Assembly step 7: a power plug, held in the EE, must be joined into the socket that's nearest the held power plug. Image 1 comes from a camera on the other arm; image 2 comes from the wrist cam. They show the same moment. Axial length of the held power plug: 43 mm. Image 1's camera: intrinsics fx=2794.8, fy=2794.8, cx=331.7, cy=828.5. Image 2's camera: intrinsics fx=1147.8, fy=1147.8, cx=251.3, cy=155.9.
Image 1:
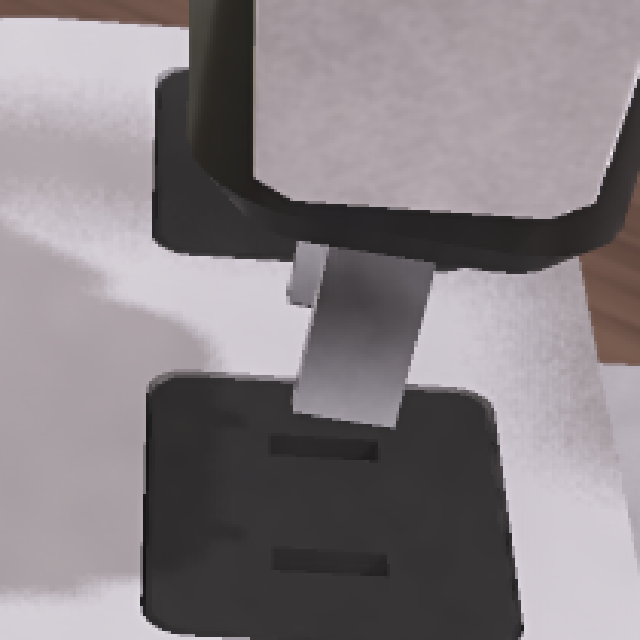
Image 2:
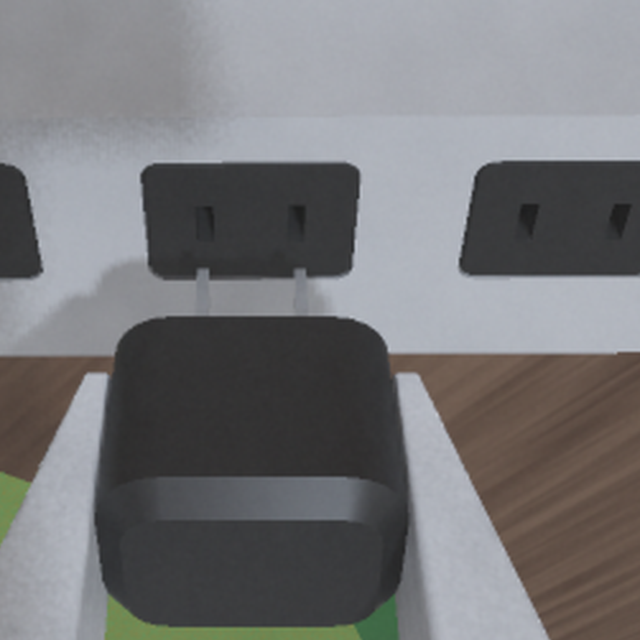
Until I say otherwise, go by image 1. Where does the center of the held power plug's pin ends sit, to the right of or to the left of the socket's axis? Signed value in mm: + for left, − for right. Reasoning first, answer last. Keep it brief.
Leading end at (338, 361), socket at (327, 503)
Gap along the axis ≈ 10.7 mm
Pushed straight in, it lands at (322, 503)
Its miss has a component of 5.2 px left
Scale that way ≈ 15.48 px/mm
Offset = 5.2 / 15.48 = 0.3 mm
=> +0.3
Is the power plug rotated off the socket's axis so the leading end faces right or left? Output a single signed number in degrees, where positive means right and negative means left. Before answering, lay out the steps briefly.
Leading end at (338, 361)
10 mm back along its center line: (371, 220)
If it were straight, that would be at (354, 218)
The difference has a component of 17.1 px right
At about 16.75 px/mm, that's 17.1 / 16.75 = 1.0 mm
Its back end leans asin(1.0 / 10) = 6° that way, so its leading end points left
=> -6
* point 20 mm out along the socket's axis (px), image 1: (358, 229)
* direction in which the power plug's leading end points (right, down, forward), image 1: [-0.20, 0.74, 0.64]
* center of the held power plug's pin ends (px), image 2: (251, 284)
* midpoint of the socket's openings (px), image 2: (250, 224)
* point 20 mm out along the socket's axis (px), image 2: (251, 339)
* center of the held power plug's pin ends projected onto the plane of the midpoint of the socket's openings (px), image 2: (251, 225)
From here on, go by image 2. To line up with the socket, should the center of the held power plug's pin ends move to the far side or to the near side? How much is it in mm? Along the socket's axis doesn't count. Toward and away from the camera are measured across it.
0.3 mm to the near side
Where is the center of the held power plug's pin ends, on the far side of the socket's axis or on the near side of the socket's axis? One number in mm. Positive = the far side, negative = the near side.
+0.3
